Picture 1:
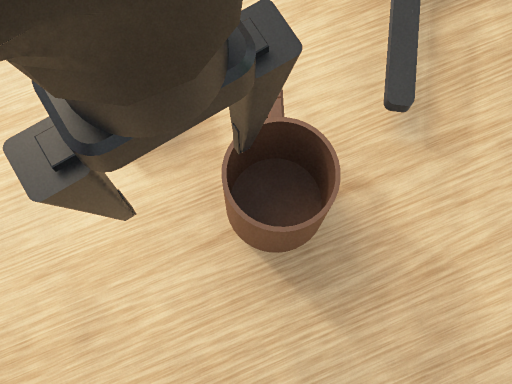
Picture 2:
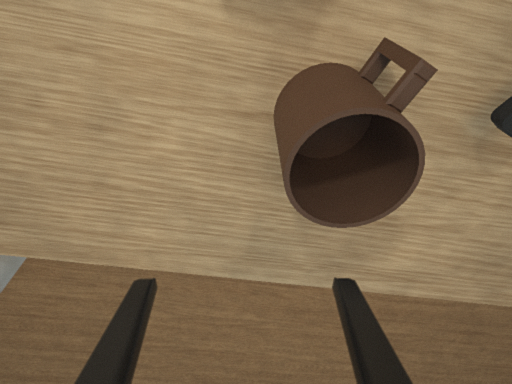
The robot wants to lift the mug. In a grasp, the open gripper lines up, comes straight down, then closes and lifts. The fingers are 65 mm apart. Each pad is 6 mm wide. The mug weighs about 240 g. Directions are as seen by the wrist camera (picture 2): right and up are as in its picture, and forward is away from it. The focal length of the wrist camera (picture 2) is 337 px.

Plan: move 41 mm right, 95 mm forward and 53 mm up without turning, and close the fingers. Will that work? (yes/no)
yes

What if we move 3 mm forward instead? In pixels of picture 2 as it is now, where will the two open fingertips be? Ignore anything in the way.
(158, 280) and (330, 280)

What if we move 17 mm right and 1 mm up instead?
(202, 278) and (377, 278)

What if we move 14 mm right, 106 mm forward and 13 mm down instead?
(223, 260) and (318, 260)

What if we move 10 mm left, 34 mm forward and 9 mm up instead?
(156, 244) and (295, 244)

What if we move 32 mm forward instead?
(177, 263) and (317, 263)

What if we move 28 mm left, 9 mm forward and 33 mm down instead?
(92, 360) and (256, 358)

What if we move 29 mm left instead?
(78, 282) and (255, 282)

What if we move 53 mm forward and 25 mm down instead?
(186, 303) and (310, 303)
